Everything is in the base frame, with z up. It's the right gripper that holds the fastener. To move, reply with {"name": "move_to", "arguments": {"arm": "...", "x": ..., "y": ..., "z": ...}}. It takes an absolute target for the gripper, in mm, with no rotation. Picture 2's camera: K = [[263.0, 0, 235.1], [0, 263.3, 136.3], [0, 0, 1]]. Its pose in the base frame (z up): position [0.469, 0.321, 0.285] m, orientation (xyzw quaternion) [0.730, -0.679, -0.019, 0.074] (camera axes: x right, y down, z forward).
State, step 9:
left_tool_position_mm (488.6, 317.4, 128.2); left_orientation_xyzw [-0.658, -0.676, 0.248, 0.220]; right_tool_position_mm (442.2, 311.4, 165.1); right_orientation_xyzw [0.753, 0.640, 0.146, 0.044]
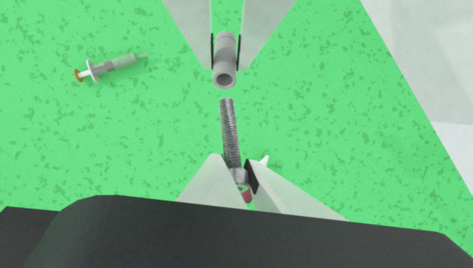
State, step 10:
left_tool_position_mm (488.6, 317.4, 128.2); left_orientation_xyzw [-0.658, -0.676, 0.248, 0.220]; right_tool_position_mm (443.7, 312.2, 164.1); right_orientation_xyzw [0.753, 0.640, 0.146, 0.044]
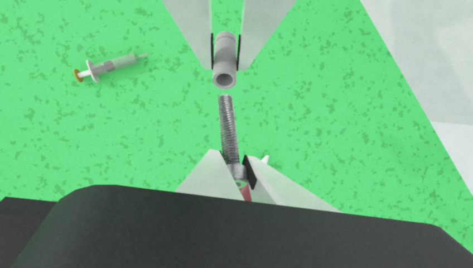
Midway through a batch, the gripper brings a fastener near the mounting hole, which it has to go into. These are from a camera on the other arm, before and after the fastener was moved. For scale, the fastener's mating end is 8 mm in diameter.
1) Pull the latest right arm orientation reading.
[0.753, 0.640, 0.146, 0.044]

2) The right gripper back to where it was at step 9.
{"name": "move_to", "arguments": {"arm": "right", "x": 442.2, "y": 311.4, "z": 165.1}}

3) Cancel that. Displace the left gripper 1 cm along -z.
{"name": "move_to", "arguments": {"arm": "left", "x": 488.6, "y": 317.4, "z": 118.2}}
